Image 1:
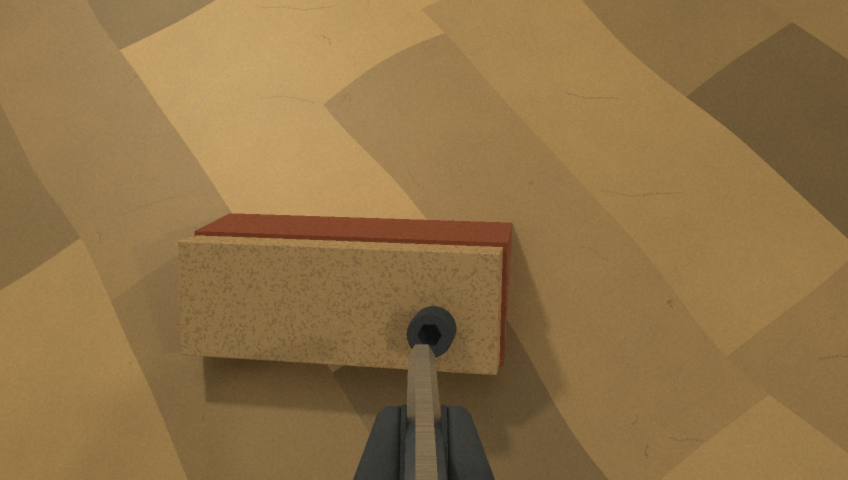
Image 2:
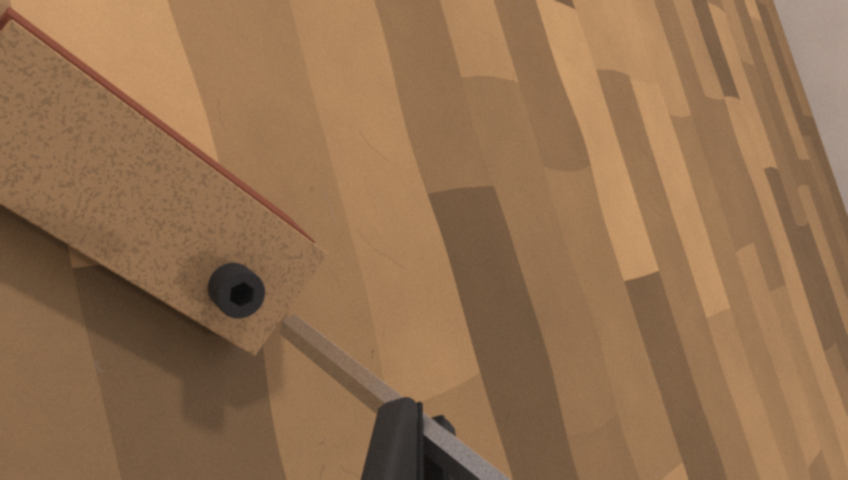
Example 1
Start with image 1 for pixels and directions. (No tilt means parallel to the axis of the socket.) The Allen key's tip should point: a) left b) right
b

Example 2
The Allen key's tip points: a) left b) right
a

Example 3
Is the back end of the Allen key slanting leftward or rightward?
It slants rightward.

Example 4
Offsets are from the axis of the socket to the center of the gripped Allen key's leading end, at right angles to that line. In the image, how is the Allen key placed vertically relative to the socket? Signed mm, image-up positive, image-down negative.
+1.5 mm

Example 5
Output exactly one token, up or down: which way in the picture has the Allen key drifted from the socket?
up

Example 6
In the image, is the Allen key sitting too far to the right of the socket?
Yes
